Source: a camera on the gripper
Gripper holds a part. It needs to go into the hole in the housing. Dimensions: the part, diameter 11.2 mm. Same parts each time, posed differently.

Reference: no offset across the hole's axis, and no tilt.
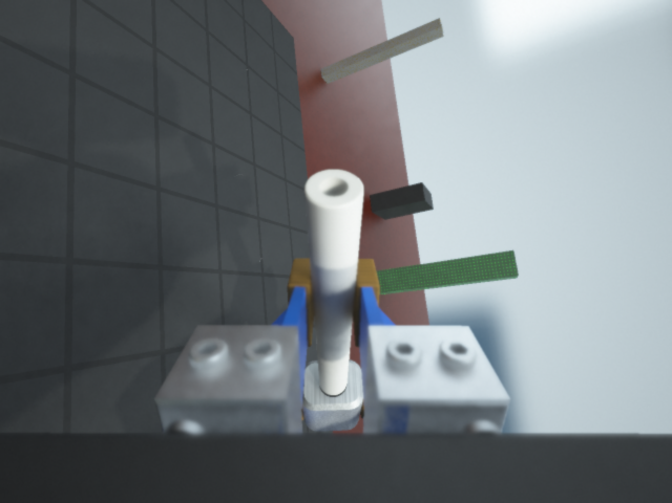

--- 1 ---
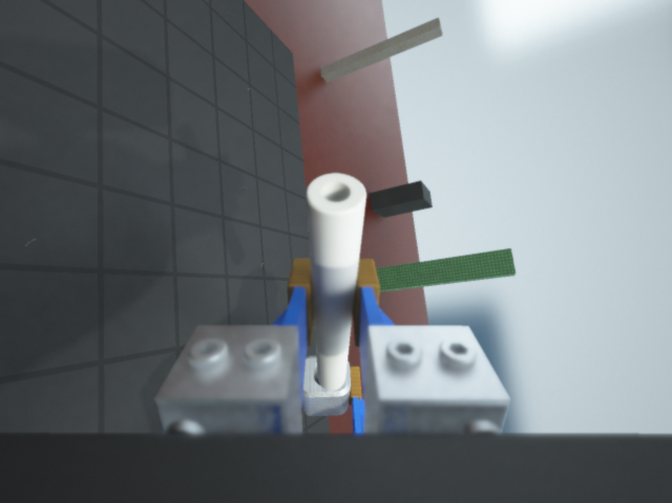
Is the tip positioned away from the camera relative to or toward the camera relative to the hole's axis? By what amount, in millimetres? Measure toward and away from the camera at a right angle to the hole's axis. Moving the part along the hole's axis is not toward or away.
toward, 11 mm
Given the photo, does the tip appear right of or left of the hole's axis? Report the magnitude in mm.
right, 3 mm
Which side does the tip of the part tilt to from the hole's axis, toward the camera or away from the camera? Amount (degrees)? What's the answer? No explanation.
away, 1°
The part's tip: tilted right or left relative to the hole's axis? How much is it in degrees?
left, 1°
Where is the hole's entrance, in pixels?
(325, 374)
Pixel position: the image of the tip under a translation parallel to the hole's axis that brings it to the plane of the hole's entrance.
(331, 397)
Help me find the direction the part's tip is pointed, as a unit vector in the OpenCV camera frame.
[-0.02, 0.62, 0.79]
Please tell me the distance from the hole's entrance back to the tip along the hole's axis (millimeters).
27 mm
